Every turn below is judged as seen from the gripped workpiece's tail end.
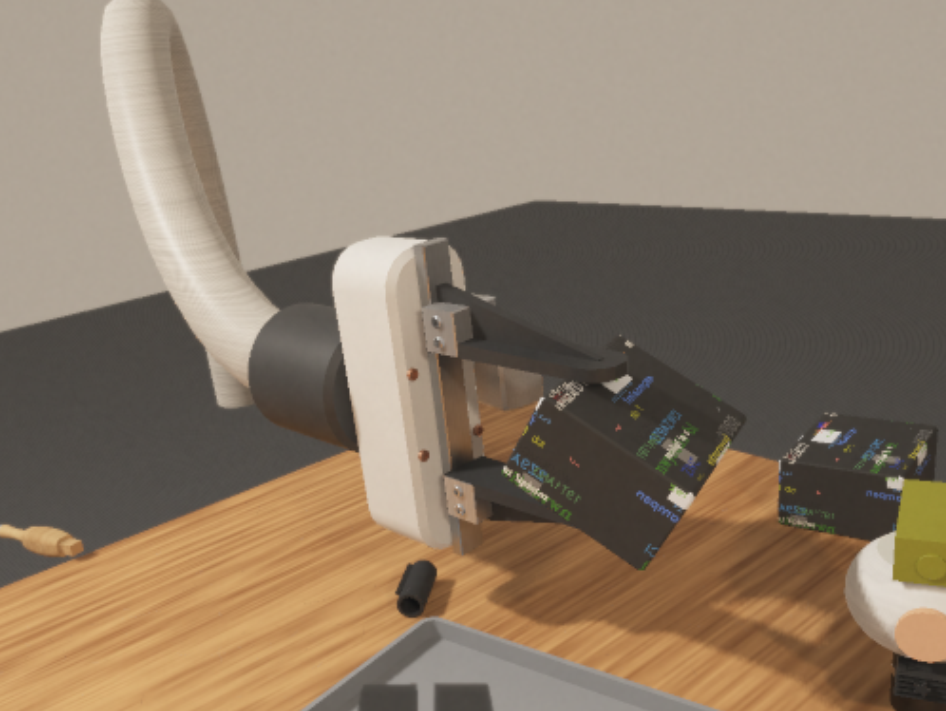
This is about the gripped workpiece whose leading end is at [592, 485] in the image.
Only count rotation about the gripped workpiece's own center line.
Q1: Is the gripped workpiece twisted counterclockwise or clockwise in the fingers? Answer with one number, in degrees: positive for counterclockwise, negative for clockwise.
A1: 31

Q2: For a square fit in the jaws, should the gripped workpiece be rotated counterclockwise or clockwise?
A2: clockwise
